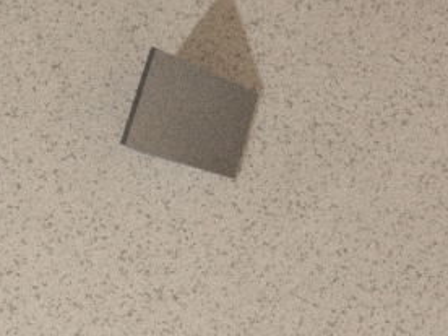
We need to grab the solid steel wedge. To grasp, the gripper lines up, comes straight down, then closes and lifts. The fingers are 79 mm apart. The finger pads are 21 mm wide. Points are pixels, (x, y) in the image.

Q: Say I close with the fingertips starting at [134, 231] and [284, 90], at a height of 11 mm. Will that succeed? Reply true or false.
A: false
